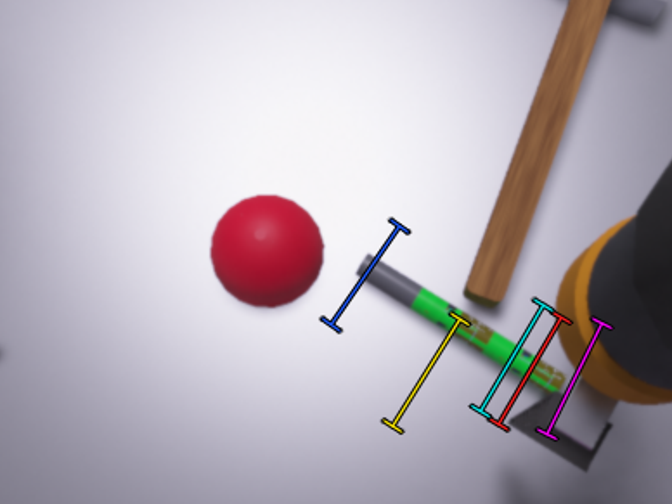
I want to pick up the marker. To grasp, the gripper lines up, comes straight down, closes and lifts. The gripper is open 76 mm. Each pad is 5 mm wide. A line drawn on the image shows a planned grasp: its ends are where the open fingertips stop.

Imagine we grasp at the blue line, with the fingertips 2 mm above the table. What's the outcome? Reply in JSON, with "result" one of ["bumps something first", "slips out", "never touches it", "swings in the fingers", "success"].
{"result": "success"}
